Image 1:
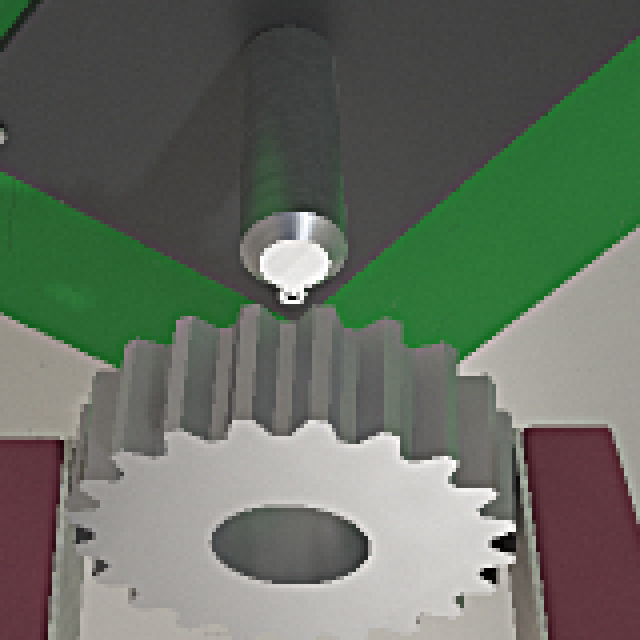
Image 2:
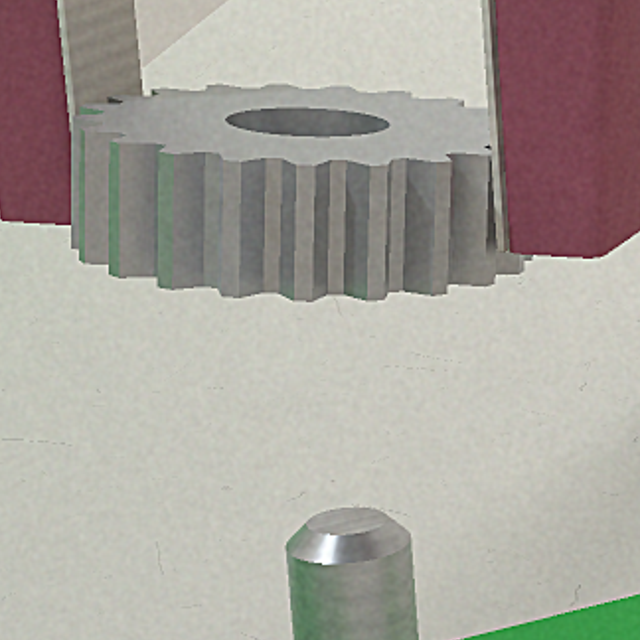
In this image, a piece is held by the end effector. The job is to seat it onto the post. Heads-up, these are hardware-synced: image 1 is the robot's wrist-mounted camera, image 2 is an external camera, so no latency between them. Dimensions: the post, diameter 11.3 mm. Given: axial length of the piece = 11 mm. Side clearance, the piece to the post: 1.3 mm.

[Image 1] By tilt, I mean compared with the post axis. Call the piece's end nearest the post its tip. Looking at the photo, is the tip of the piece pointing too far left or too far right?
It's pointing too far right.

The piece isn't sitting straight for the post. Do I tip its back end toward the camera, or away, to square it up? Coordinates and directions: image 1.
Toward

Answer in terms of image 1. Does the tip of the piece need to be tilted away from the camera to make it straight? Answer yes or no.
yes

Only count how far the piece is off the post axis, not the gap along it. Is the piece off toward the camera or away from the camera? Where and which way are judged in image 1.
toward the camera

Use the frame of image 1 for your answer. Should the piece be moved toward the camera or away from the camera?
away from the camera
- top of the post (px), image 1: (294, 264)
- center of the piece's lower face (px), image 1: (296, 439)
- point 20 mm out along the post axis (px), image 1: (298, 410)
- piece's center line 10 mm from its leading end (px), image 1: (291, 534)
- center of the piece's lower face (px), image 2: (305, 249)
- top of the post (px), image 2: (347, 520)
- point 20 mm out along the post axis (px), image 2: (330, 310)
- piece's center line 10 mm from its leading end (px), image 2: (307, 136)
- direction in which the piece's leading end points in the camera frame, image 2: [-0.07, 0.97, 0.23]
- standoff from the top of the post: 26.8 mm
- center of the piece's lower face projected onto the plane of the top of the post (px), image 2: (328, 536)
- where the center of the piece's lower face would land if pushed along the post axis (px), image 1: (291, 235)
